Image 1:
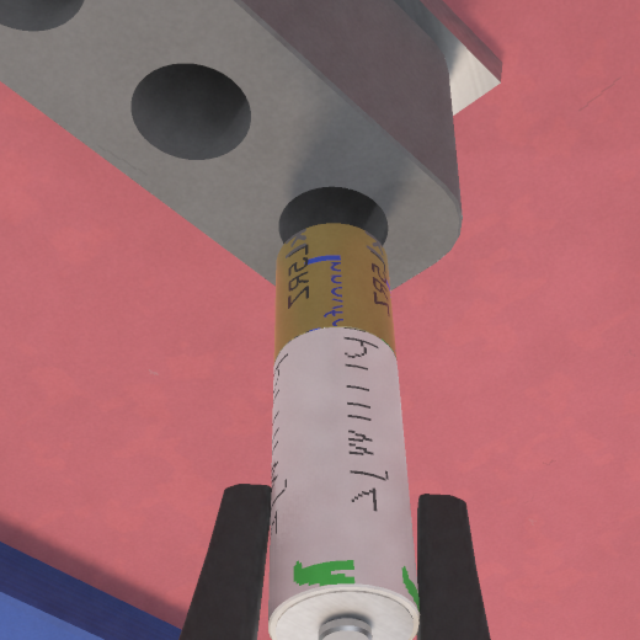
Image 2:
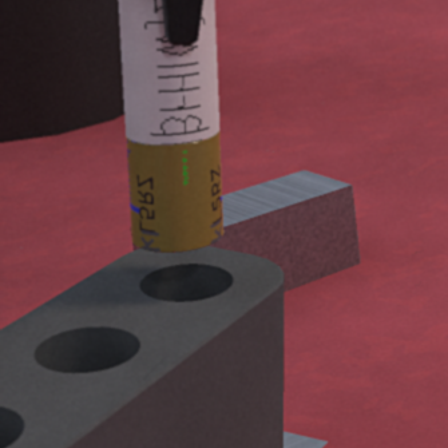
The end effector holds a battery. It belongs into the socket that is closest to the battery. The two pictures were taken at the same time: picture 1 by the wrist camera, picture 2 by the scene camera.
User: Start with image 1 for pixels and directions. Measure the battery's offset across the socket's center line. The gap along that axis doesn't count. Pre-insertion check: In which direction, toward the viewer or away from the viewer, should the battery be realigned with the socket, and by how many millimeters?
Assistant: Away from the viewer, 1 mm
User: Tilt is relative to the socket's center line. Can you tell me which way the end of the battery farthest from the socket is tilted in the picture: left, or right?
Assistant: Right
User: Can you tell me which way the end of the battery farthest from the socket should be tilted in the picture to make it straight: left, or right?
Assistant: Left
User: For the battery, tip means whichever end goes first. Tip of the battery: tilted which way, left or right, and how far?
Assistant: 3° to the left
